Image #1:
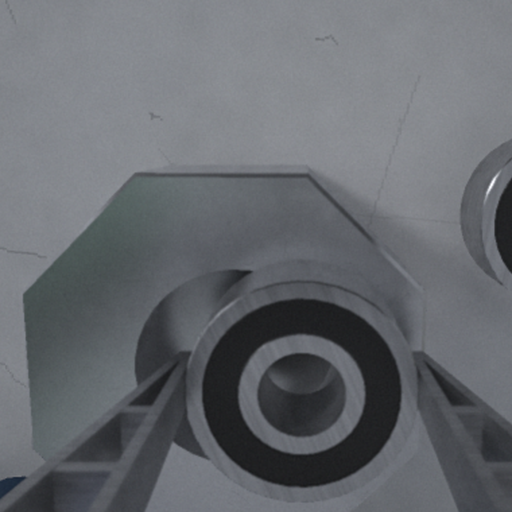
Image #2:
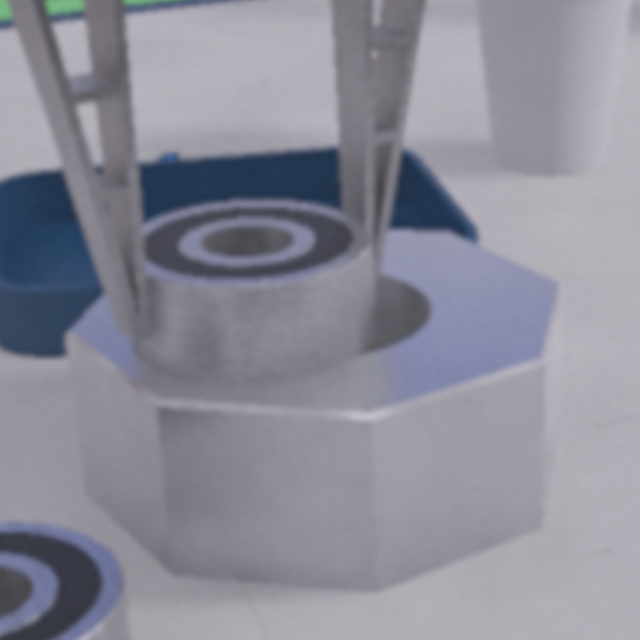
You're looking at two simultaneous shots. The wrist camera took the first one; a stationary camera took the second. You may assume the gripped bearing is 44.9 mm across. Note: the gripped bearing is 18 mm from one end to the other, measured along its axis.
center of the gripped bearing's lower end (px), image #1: [301, 358]
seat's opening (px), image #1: [237, 369]
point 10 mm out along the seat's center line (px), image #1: [231, 389]
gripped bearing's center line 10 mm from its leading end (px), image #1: [301, 377]
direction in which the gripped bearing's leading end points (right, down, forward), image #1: [0.00, -0.14, 0.99]
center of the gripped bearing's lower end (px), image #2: [253, 333]
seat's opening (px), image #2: [312, 311]
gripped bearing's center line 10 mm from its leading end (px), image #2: [250, 282]
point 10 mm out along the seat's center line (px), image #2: [310, 261]
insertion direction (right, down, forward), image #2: [0.01, 0.89, 0.46]
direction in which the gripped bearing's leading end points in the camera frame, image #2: [0.01, 0.89, 0.46]
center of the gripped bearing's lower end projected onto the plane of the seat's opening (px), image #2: [253, 333]
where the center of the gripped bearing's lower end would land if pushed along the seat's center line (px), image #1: [301, 357]

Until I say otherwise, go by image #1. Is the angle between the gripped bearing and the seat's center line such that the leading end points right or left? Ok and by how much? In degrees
0°

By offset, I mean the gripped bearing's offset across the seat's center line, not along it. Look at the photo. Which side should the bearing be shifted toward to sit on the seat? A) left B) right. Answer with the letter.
A

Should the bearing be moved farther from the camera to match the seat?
Yes

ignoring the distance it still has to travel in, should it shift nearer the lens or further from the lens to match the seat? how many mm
further from the lens, 4.8 mm

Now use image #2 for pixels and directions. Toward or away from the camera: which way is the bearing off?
Toward the camera

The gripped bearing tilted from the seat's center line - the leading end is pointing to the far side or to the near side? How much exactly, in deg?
0°
